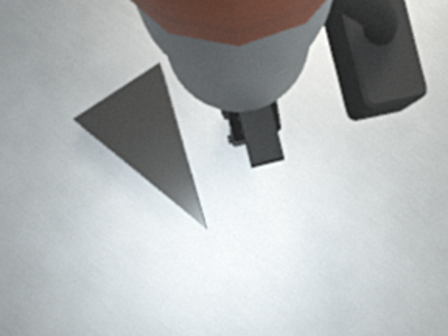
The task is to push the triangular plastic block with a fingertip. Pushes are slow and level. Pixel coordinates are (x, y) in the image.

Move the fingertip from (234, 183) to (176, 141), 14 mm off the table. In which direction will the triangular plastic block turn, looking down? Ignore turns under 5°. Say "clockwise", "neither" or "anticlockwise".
neither
